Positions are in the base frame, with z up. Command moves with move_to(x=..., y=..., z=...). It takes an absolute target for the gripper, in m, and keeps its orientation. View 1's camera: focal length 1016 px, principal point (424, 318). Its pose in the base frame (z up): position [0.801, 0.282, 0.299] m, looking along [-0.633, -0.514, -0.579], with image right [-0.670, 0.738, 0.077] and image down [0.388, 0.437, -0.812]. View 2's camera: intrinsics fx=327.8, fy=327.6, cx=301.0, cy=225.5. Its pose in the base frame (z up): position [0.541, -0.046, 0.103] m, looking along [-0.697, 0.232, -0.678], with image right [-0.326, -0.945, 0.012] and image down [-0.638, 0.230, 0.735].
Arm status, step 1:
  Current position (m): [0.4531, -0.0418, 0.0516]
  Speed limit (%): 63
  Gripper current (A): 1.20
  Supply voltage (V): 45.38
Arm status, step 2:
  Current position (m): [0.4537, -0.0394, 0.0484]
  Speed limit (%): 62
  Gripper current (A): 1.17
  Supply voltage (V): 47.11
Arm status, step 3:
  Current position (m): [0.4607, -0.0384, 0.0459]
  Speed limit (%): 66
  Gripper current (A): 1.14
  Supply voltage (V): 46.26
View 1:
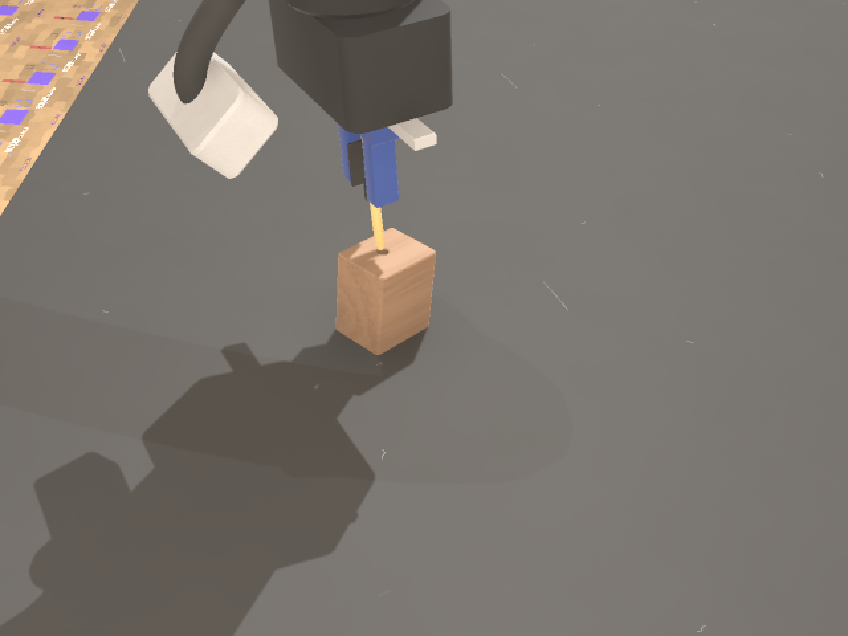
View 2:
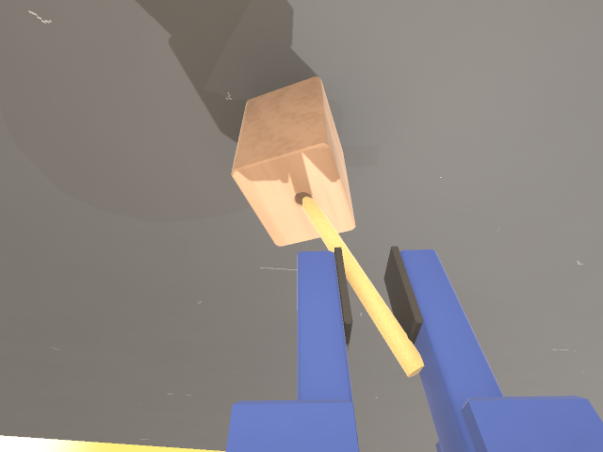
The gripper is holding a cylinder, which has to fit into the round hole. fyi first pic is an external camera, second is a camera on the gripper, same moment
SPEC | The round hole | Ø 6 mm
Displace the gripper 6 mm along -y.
move_to(x=0.4607, y=-0.0444, z=0.0459)
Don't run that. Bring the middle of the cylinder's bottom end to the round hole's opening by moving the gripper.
move_to(x=0.4603, y=-0.0373, z=0.0453)
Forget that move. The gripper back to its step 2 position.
move_to(x=0.4537, y=-0.0394, z=0.0484)
